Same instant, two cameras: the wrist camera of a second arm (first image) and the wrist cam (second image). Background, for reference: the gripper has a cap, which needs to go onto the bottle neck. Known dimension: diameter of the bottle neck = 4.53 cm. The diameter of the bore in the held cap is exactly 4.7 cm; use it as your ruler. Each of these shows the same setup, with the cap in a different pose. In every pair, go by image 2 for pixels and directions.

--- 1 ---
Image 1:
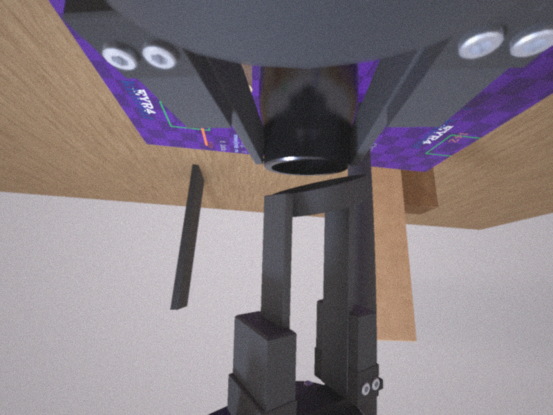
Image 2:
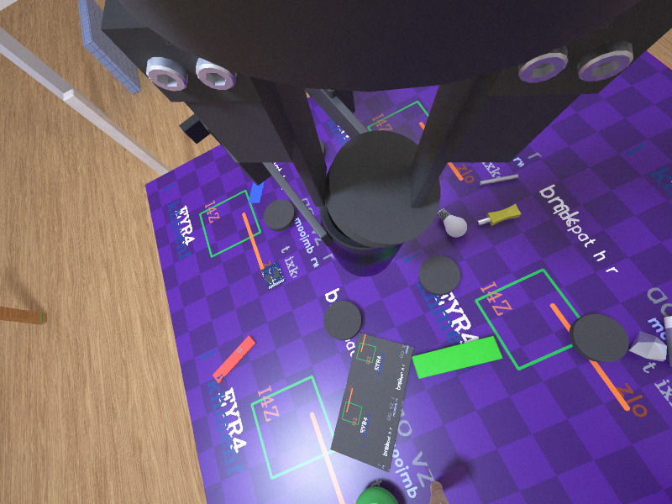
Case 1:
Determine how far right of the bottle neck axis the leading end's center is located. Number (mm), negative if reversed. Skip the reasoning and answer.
6.1
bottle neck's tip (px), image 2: (364, 204)

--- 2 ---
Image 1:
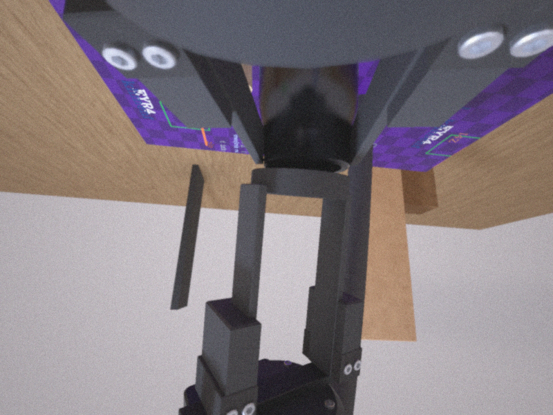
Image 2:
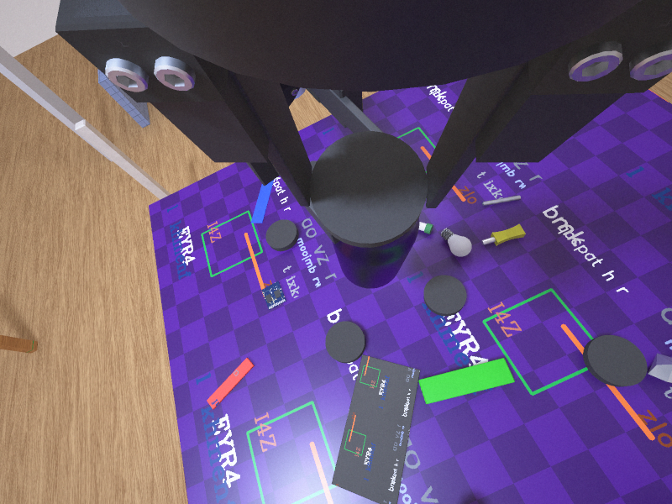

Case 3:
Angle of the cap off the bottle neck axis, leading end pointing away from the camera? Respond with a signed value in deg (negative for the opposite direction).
6

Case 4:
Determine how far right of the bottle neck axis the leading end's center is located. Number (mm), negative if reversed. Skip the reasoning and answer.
-3.8
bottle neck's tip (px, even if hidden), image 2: (375, 197)

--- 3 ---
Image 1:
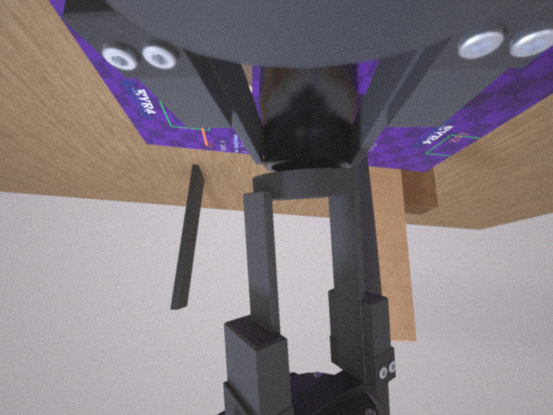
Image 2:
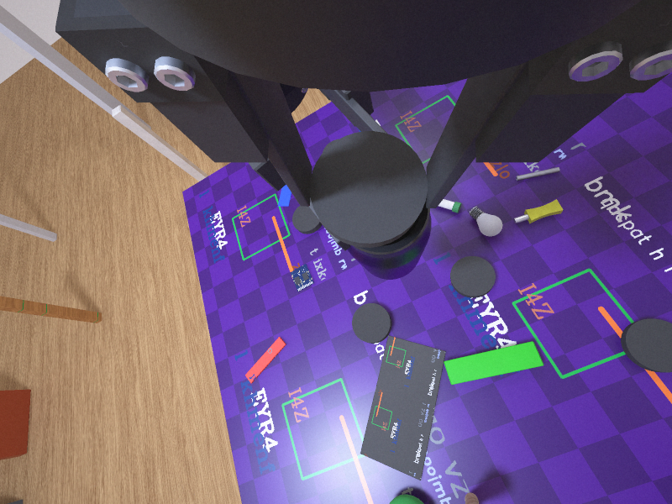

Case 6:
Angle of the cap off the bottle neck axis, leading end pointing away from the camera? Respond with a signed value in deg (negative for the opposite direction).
1

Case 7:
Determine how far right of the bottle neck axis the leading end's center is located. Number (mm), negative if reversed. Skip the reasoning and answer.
-4.7
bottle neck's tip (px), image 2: (381, 207)

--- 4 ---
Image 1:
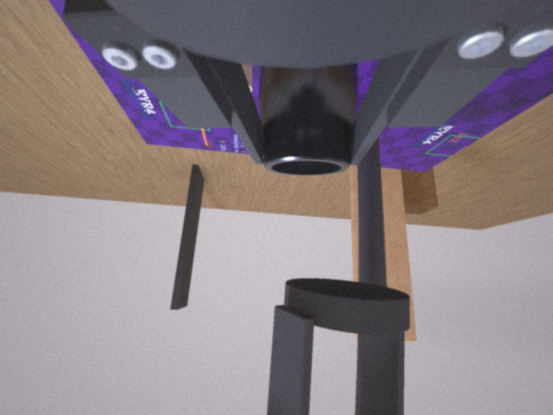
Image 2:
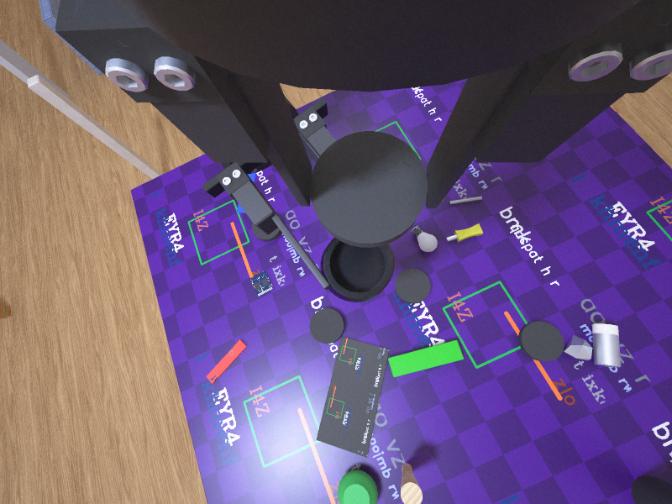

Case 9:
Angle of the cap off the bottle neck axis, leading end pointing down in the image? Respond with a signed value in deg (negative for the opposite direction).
2

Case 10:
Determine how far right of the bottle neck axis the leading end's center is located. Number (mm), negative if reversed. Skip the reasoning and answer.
0.6
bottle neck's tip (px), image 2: (358, 263)

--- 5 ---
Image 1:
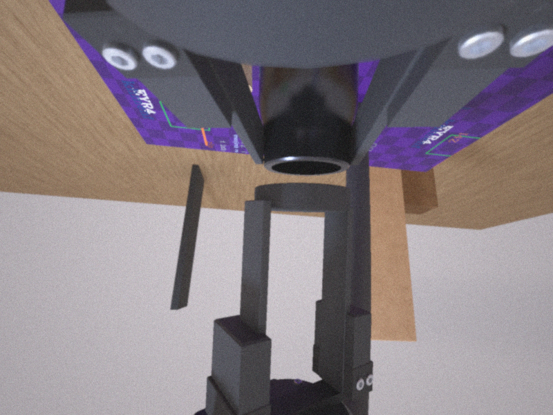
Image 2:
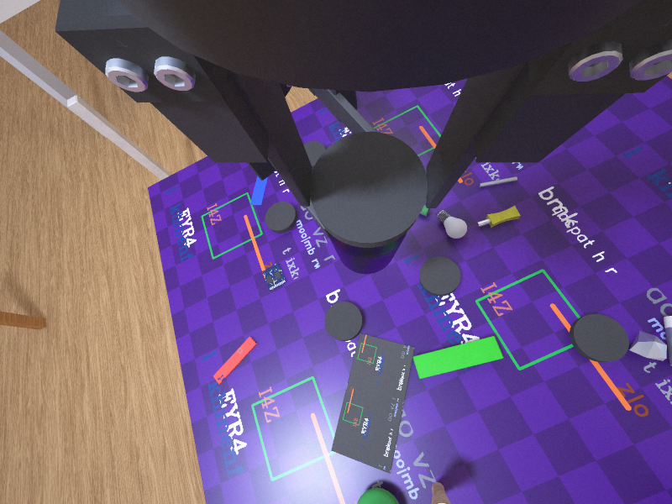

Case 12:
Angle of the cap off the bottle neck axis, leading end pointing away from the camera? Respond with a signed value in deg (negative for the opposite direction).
0
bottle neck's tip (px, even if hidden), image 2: (367, 196)

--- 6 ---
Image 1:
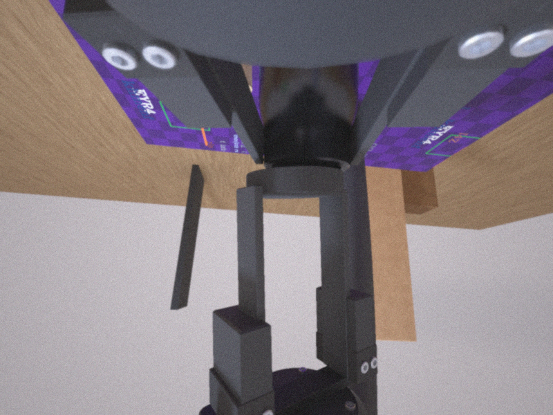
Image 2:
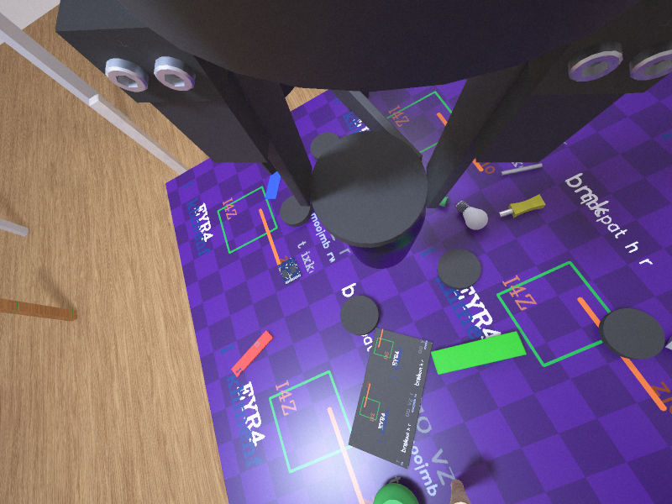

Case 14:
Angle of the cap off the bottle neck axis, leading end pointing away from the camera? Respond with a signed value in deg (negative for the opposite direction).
0

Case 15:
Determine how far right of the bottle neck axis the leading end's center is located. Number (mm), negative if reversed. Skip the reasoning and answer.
-5.6
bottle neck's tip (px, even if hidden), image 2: (378, 189)
